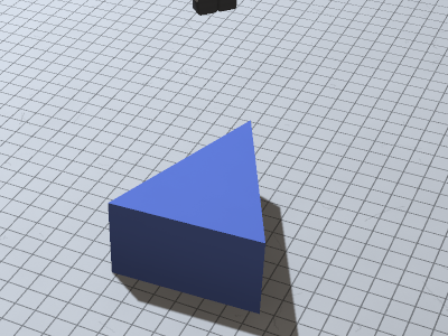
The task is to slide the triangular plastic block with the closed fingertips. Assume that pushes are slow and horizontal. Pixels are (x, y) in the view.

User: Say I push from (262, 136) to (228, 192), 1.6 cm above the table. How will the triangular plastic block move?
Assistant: It slides along with almost no turn.
